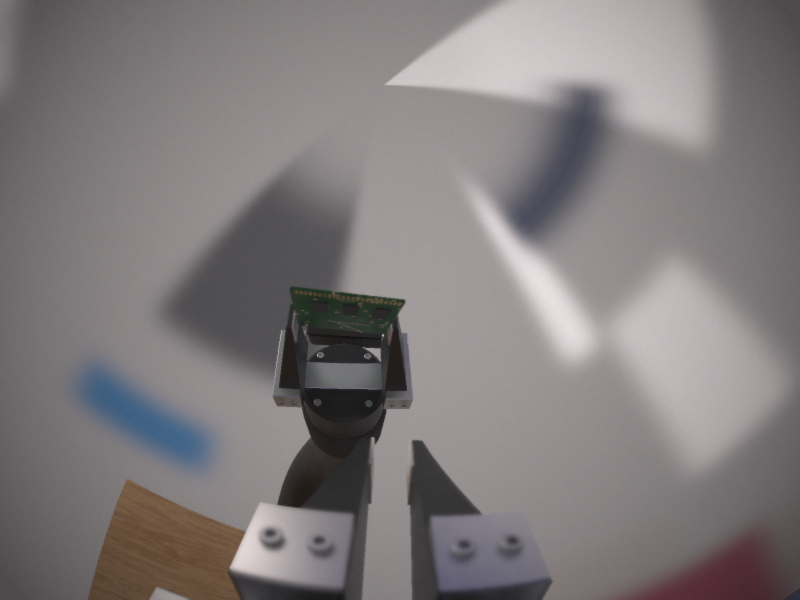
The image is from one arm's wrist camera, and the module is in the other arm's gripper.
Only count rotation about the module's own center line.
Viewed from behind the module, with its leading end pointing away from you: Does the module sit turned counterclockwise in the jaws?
Yes

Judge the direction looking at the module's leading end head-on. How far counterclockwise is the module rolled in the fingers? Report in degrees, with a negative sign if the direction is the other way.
-3.9
